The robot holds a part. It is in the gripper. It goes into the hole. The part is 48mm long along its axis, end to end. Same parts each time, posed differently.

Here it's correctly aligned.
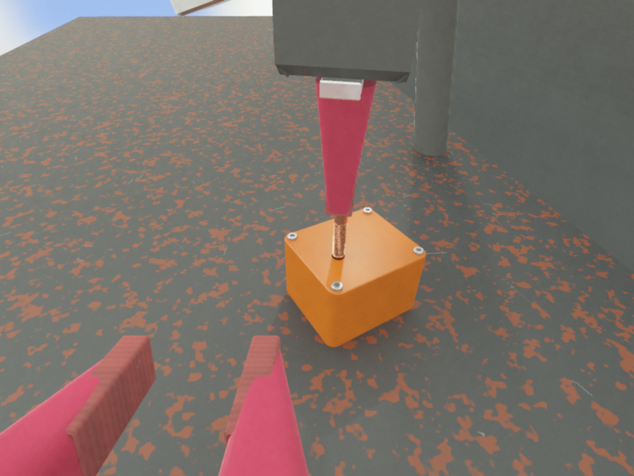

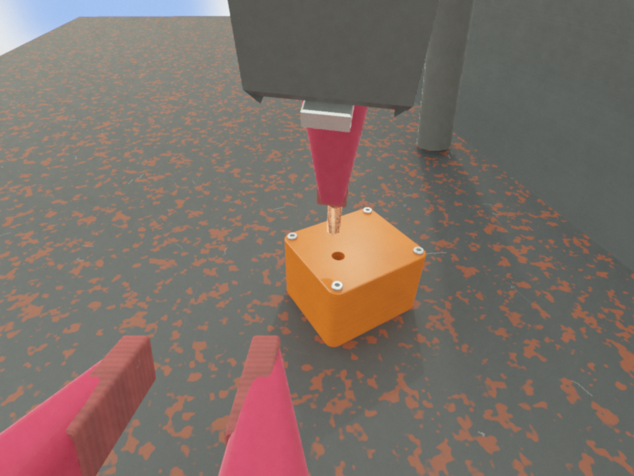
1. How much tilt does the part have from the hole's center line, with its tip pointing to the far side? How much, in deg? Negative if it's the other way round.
17
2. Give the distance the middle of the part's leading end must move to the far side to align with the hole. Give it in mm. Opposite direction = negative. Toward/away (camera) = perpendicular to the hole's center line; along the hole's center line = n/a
0
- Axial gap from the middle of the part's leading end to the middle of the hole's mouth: 20 mm

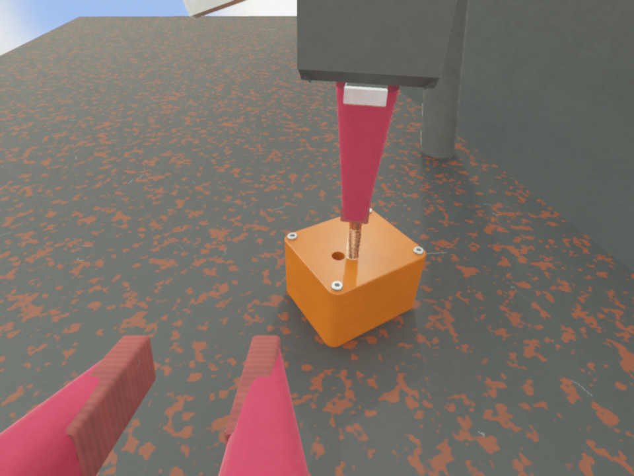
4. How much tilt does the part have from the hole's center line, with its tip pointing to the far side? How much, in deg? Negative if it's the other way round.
6
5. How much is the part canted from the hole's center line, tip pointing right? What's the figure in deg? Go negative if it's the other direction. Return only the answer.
0
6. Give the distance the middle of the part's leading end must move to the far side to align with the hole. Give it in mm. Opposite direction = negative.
1
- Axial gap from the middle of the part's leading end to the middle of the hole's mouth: 2 mm

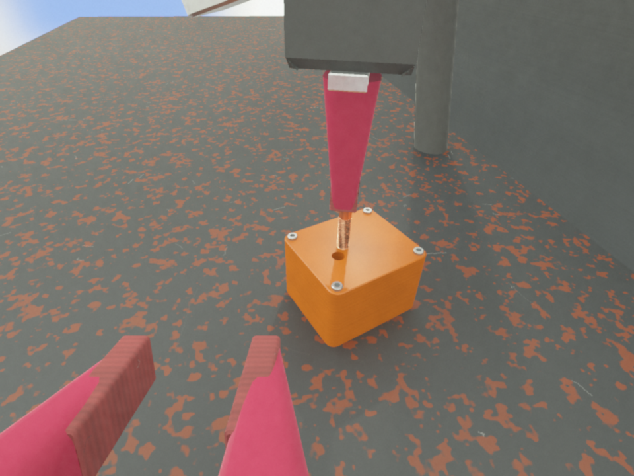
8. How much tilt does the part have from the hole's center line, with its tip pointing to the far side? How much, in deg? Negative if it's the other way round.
5
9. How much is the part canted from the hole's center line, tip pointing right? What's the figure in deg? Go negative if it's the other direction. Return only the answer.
0
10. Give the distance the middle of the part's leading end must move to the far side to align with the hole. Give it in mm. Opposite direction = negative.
-9
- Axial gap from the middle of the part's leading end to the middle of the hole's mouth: 1 mm

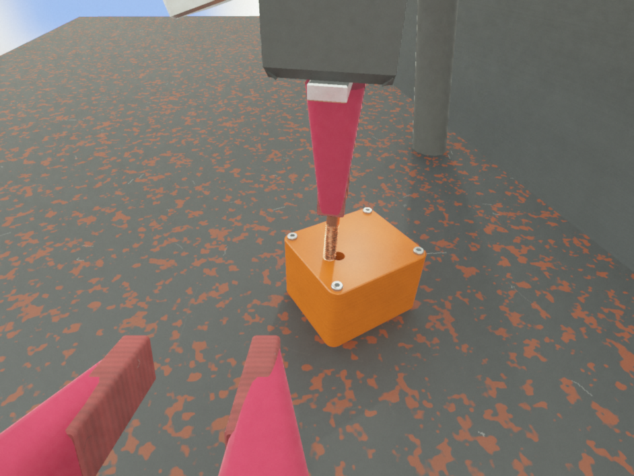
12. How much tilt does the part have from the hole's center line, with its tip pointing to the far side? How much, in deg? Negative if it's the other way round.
-5
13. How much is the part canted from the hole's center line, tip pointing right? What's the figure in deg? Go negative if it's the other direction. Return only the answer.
-2
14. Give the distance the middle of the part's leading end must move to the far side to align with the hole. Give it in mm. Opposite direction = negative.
3
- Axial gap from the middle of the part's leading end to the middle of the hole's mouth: 1 mm

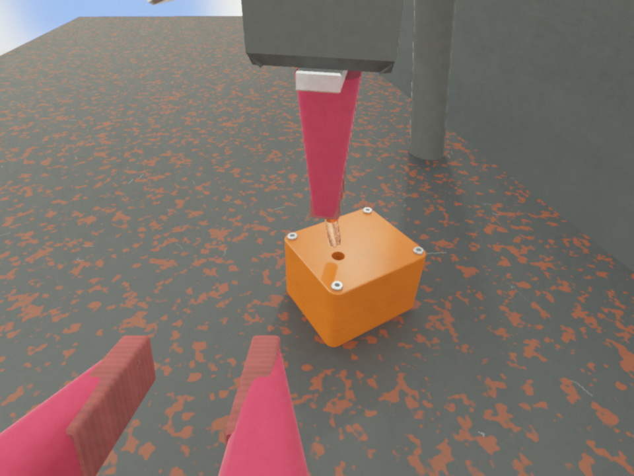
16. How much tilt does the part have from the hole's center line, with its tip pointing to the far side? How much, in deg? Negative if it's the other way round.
17
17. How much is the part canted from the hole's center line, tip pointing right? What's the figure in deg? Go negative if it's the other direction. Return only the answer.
6
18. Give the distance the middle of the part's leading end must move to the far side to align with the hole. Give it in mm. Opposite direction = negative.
-2
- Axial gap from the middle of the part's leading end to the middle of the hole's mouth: 9 mm

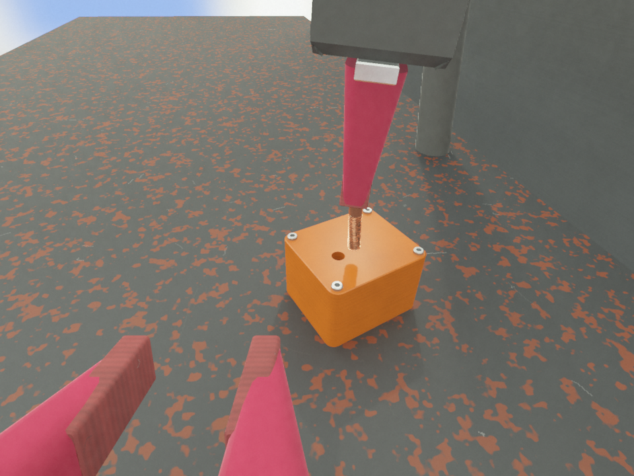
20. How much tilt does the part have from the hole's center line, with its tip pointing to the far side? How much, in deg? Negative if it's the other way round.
1
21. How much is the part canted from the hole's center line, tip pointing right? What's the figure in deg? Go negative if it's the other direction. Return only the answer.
2
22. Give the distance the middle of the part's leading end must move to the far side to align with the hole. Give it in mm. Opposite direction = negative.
0
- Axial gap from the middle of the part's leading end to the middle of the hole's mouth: 8 mm

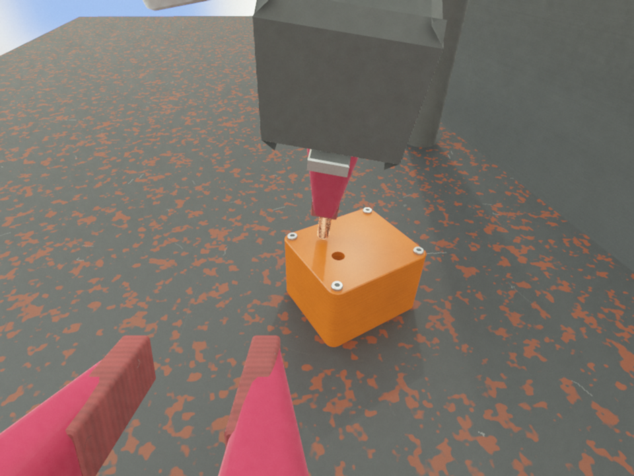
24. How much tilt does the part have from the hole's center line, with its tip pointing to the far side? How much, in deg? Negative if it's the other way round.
20
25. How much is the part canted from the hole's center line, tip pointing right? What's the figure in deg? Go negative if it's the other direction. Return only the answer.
-4
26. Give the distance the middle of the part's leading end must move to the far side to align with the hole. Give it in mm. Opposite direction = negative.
-17
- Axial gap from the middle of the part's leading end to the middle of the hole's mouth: 3 mm
